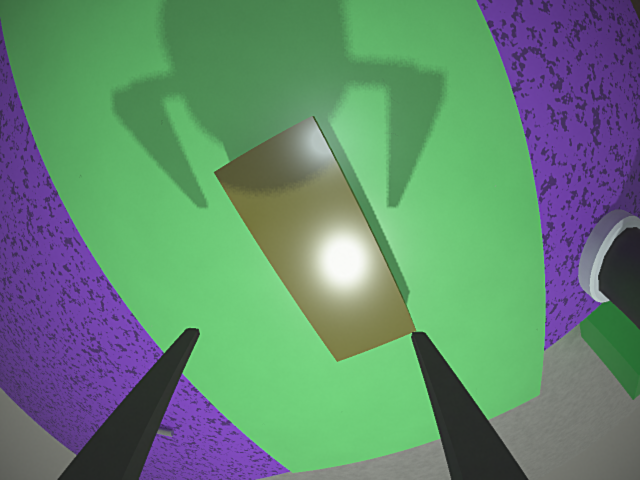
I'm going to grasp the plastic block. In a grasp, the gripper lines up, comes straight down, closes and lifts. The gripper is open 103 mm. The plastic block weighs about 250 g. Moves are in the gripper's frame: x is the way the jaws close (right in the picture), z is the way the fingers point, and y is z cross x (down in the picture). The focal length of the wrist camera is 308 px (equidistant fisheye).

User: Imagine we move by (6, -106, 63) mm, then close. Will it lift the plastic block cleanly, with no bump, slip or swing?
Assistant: No.

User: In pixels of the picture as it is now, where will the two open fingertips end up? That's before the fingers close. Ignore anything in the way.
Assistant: (226, 101) and (410, 100)

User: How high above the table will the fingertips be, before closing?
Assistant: 15 mm

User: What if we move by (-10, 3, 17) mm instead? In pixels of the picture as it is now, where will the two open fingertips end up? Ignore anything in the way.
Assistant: (193, 314) and (385, 318)

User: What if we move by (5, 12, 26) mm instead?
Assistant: (225, 319) and (405, 321)

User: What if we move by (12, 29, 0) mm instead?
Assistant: (232, 373) and (423, 373)

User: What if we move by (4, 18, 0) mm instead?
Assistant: (214, 357) and (413, 359)

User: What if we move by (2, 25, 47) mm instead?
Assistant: (234, 315) and (392, 316)

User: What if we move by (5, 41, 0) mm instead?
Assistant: (224, 386) and (407, 388)

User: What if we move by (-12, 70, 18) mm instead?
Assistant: (215, 391) and (368, 397)
